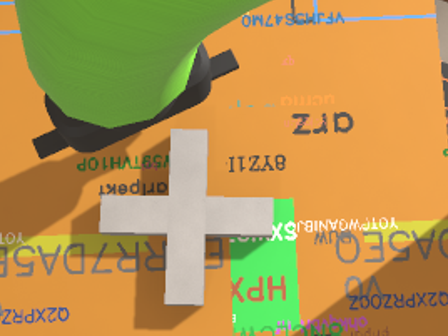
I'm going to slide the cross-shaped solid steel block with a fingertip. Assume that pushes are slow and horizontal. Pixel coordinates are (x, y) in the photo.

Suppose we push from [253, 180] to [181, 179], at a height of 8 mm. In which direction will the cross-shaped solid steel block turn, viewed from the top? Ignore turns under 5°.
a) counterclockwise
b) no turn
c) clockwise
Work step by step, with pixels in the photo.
In the photo, it goes mostly left.
The center of mass is at [187, 216].
The push's line passes above the center of mass.
Pushing left, above the center of mass, turns it counterclockwise.
Answer: a
